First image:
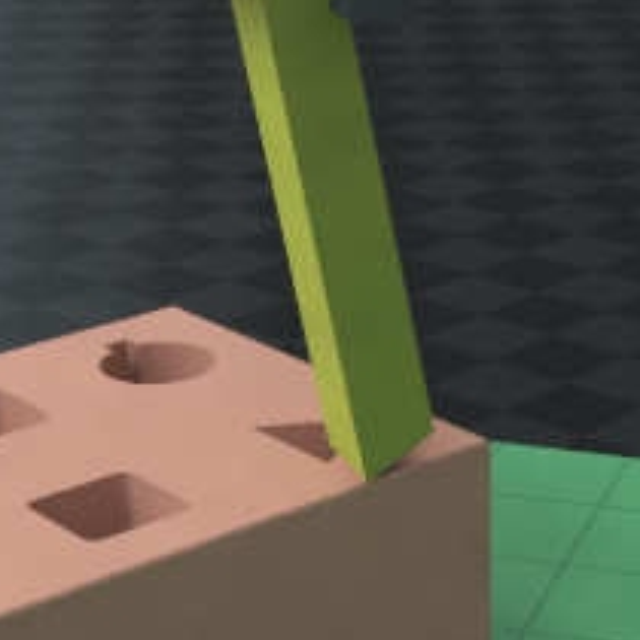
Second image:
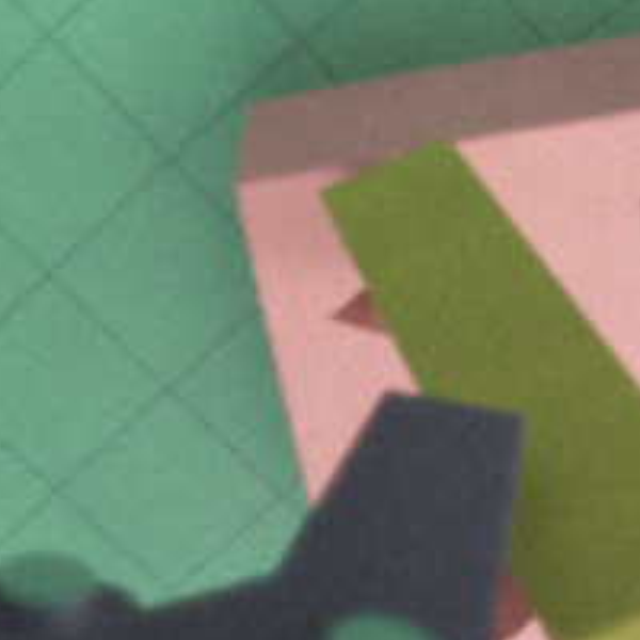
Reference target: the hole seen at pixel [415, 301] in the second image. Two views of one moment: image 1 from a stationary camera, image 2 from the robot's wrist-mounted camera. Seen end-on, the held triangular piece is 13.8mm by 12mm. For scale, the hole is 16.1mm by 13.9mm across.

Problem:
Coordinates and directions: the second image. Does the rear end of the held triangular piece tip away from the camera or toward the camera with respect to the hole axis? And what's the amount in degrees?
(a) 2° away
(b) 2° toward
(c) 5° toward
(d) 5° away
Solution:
d
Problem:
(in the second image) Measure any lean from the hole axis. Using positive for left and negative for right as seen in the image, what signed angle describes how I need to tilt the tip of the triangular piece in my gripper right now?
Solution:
-10°
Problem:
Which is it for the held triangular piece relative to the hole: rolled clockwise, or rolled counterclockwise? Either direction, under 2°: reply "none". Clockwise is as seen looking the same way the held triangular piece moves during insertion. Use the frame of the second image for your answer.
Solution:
Clockwise
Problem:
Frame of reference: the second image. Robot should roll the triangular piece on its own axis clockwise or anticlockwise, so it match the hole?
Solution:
anticlockwise
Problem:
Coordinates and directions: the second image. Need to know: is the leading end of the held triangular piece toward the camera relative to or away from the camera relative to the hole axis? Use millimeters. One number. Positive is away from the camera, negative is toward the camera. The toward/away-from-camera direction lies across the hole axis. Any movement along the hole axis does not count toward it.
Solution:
-11.9
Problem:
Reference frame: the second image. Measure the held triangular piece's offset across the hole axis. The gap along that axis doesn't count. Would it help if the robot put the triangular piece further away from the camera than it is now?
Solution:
Yes
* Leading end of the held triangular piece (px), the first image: [377, 455]
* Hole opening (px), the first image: [317, 435]
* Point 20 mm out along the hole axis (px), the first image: [315, 287]
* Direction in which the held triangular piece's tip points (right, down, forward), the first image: [0.18, 0.95, 0.25]
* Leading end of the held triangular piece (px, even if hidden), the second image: [394, 195]
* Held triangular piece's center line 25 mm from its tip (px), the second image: [458, 299]
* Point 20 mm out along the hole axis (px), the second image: [427, 382]
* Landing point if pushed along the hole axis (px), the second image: [393, 192]
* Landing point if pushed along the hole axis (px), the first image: [377, 462]
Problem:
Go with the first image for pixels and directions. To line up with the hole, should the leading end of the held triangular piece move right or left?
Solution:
Left
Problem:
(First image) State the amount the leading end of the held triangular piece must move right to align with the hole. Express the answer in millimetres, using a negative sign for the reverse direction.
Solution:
-7.6
